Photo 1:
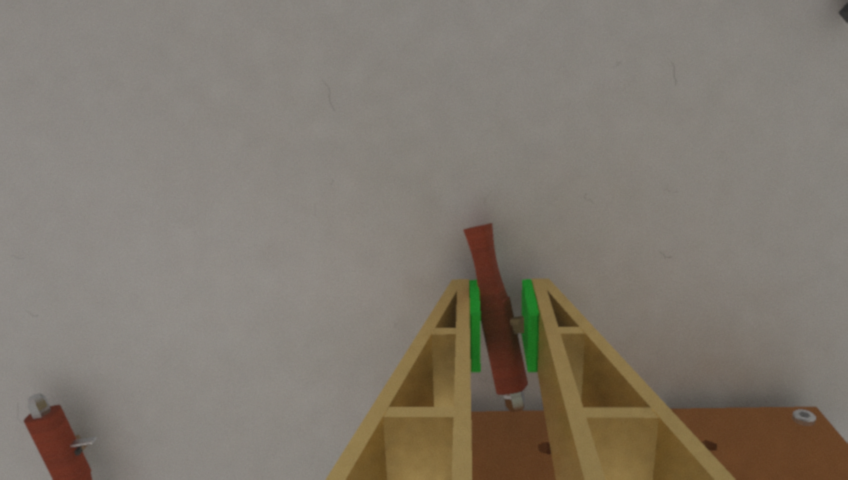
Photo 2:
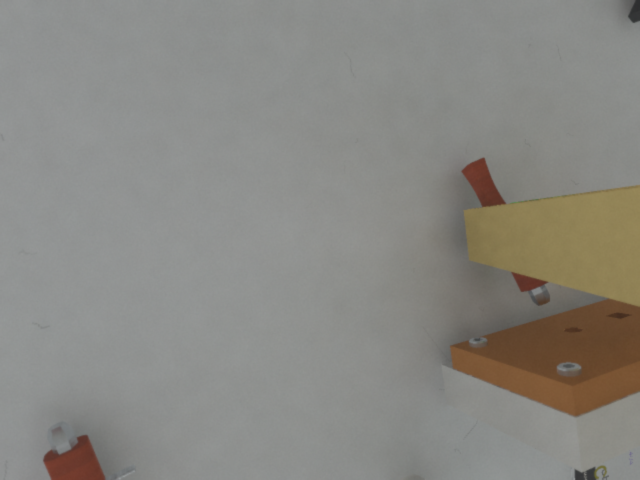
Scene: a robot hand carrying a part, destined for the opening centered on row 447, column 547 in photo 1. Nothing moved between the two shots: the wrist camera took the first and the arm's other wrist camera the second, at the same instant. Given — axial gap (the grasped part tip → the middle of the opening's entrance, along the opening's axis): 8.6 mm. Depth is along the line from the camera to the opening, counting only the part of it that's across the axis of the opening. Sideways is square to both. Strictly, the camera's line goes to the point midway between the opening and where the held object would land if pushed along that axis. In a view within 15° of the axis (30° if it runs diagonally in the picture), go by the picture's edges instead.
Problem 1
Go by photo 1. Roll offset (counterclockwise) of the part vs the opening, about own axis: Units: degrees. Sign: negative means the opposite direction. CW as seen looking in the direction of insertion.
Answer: -16

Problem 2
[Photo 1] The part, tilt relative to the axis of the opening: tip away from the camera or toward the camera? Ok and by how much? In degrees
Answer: Toward, 16°

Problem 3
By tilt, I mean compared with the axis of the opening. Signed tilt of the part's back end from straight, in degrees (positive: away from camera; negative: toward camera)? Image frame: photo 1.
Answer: +16°

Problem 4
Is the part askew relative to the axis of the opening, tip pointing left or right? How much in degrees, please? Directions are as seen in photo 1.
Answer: Right, 12°

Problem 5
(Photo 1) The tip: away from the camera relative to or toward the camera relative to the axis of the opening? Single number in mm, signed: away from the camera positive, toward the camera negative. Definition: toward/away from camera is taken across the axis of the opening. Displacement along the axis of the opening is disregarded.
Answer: 1.8

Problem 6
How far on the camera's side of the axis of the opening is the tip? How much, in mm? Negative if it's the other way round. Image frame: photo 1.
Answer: -1.8

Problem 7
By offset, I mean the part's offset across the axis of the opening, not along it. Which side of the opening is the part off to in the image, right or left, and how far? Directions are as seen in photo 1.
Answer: Left, 7.0 mm

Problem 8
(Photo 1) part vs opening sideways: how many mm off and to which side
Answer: 7.0 mm, left
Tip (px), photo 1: x=516, y=409
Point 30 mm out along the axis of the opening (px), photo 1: x=548, y=331
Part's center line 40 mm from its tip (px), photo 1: x=480, y=240
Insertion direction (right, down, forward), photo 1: [0.05, 0.94, 0.34]
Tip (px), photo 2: x=544, y=303
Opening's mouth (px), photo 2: x=573, y=329
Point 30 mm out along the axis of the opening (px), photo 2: x=561, y=222
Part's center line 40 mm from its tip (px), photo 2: x=477, y=174
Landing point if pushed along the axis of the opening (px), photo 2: x=547, y=334
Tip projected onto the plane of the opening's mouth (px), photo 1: x=517, y=441

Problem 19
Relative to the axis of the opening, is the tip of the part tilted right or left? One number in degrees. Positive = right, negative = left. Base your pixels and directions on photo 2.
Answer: 20

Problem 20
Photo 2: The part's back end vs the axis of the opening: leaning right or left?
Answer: Left
